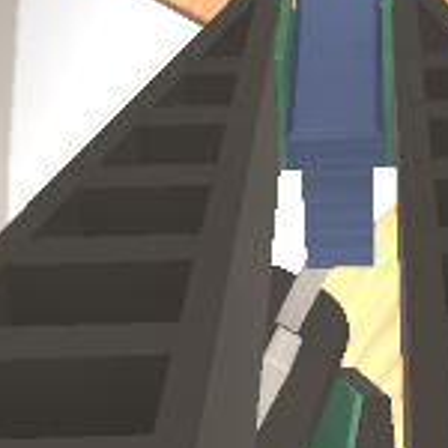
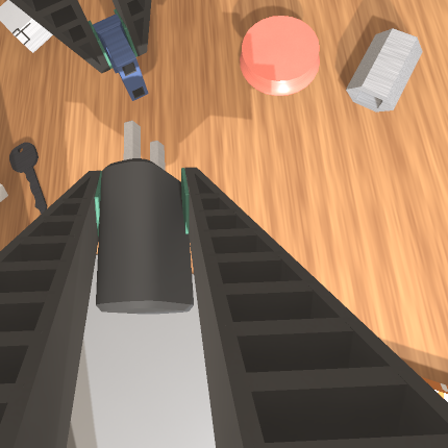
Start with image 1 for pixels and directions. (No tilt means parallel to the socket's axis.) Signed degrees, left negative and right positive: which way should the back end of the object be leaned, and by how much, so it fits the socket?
+23°
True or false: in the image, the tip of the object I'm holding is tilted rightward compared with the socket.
True
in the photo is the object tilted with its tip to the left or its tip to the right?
right
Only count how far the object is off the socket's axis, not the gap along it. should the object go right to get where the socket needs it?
yes
